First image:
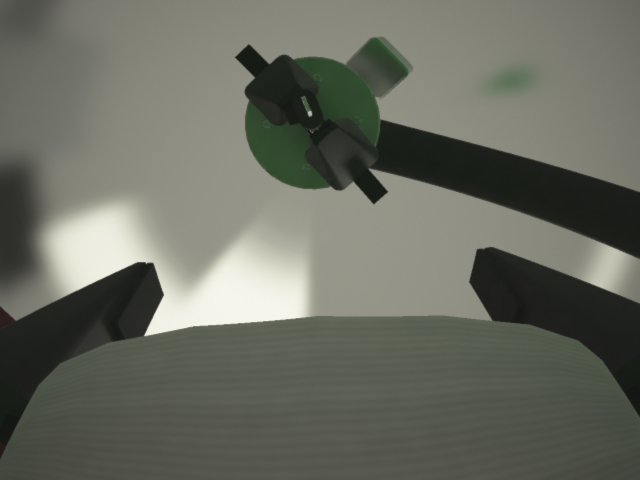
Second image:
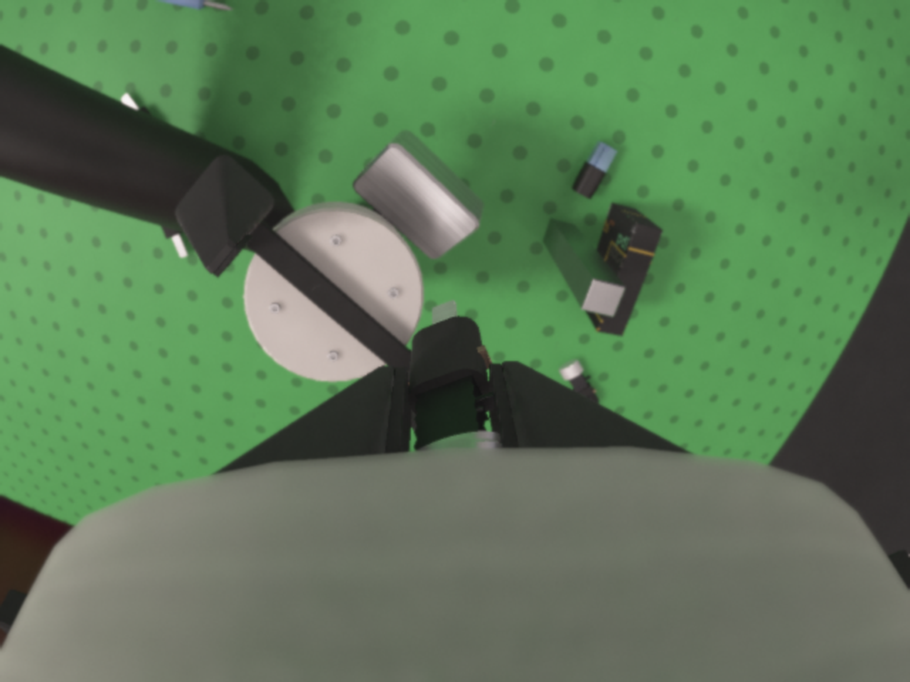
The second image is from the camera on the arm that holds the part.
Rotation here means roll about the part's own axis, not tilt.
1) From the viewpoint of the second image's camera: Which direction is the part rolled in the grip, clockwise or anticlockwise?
Anticlockwise

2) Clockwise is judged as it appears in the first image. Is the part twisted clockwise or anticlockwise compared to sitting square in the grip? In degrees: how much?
21° clockwise

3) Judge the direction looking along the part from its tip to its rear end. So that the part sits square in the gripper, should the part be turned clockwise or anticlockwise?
Anticlockwise
